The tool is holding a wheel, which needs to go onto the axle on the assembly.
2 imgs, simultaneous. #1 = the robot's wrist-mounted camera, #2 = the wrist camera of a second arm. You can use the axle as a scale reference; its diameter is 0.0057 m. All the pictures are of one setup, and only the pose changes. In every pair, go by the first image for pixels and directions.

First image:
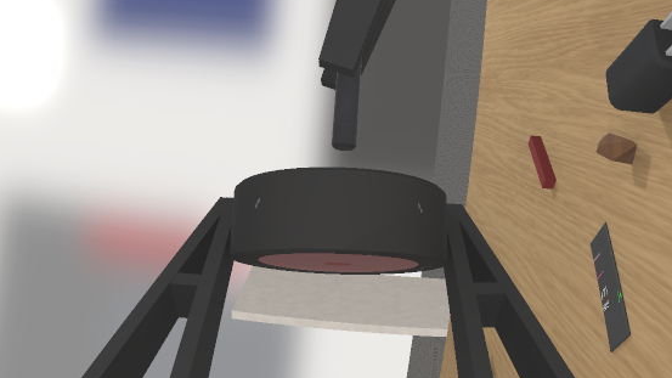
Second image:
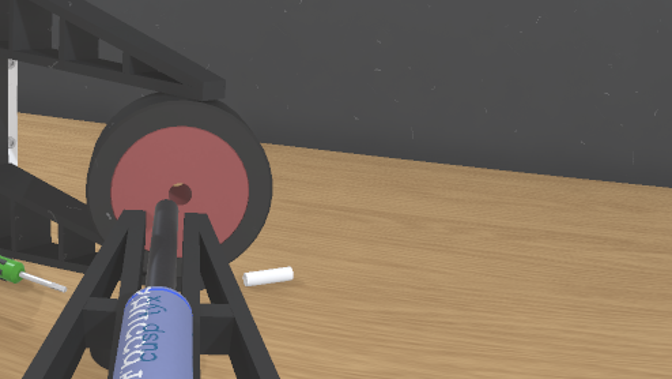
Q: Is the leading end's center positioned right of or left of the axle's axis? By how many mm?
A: 0.0 mm

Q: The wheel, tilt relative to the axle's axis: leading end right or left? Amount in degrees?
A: Left, 2.0°
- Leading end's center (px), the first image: (340, 195)
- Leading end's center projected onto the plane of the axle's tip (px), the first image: (343, 151)

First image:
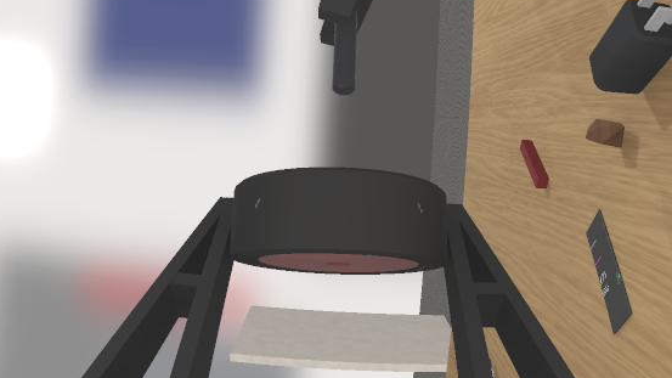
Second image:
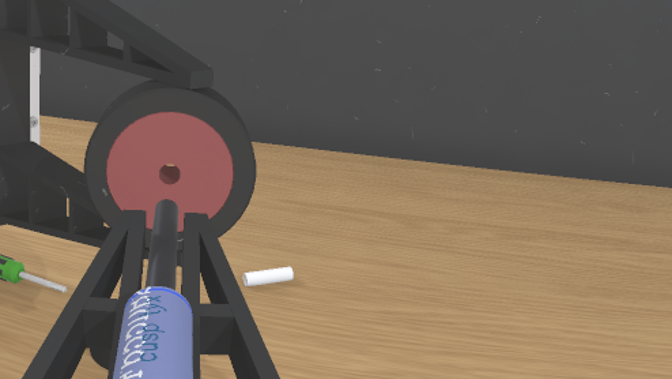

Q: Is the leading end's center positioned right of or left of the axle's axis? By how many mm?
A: 0.0 mm

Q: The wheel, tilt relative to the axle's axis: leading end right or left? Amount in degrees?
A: 0.0°
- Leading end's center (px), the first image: (340, 195)
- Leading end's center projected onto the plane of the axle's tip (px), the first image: (343, 91)

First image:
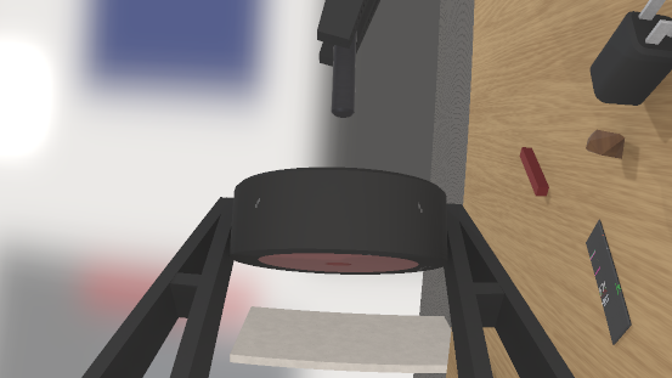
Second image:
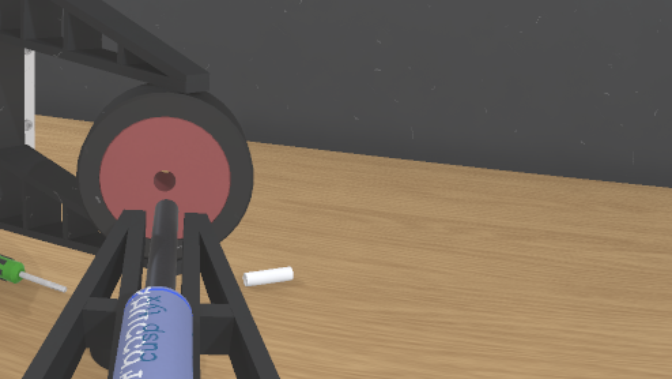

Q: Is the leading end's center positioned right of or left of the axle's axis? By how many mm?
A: 0.0 mm

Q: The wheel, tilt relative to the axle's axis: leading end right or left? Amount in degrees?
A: 0.0°
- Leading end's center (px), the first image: (340, 195)
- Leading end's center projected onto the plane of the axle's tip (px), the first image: (343, 112)

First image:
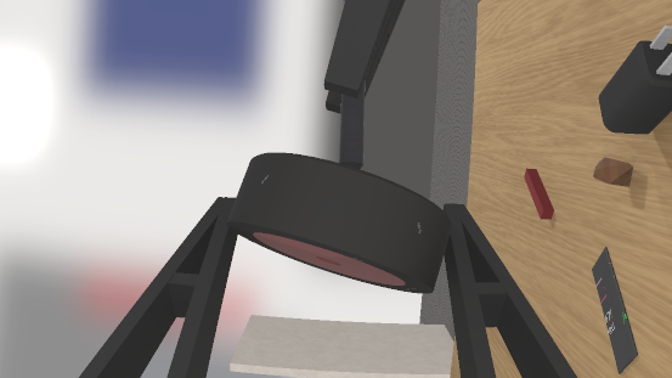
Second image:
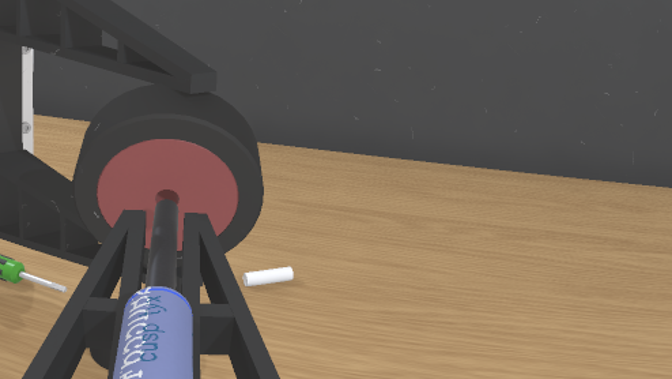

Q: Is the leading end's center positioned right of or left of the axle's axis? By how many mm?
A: 0.0 mm

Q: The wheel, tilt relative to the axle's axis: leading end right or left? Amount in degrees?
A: Right, 16.2°
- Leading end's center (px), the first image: (350, 195)
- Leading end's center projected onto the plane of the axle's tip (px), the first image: (351, 167)
